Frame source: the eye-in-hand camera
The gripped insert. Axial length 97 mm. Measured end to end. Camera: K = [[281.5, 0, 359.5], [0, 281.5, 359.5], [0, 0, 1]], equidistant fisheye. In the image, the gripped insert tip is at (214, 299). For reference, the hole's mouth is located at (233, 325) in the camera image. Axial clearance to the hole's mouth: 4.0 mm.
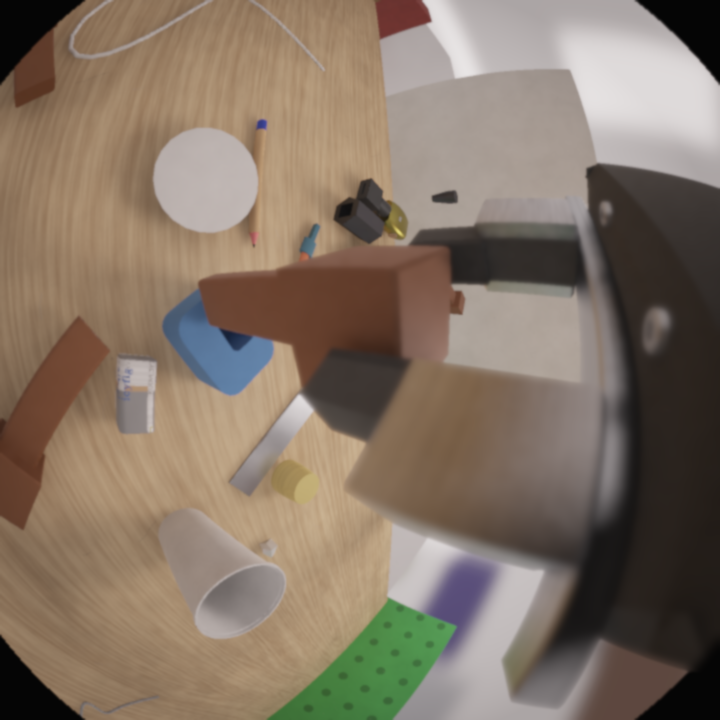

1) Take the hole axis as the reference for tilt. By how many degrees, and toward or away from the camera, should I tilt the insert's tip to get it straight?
2 degrees, away from the camera.
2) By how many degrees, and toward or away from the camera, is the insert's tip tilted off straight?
2 degrees, toward the camera.
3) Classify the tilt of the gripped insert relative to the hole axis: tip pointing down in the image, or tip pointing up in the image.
up
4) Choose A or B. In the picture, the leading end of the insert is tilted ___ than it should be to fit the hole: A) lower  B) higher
B
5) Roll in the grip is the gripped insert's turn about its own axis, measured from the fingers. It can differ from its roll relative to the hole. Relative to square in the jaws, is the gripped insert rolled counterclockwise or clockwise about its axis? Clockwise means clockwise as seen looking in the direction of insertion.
clockwise
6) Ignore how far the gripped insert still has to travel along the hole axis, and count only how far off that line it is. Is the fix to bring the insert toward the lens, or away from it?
Away from the lens, 12.7 mm.
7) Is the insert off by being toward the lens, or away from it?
Toward the lens, 12.7 mm.
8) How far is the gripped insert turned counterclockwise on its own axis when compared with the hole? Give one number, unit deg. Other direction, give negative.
-16
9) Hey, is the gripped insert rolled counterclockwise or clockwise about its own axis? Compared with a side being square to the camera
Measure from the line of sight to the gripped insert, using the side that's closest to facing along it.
counterclockwise
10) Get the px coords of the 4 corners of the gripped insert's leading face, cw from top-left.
(196, 280), (220, 272), (231, 317), (209, 327)
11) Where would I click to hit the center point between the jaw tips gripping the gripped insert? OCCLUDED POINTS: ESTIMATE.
(383, 308)
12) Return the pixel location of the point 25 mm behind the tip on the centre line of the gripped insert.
(243, 302)
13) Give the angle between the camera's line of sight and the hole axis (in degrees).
29
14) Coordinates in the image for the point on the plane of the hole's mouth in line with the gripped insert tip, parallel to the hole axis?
(211, 300)
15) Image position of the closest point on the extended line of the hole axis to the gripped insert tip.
(237, 325)
